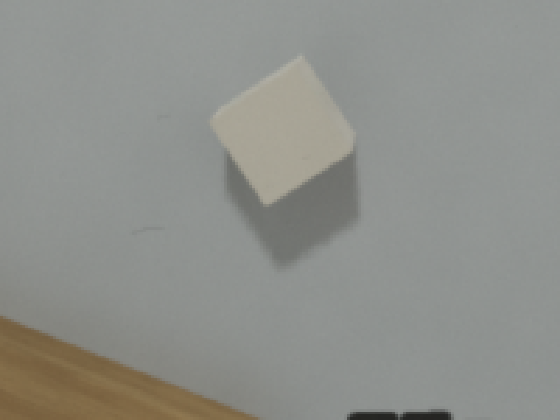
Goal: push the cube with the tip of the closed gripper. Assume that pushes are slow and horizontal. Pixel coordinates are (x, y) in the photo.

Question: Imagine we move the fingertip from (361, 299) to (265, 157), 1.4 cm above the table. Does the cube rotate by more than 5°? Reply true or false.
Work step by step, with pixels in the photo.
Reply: In the photo, it goes mostly up.
The center of mass is at (284, 128).
The push's line passes left of the center of mass.
Pushing up, left of the center of mass, turns it clockwise.
Answer: true
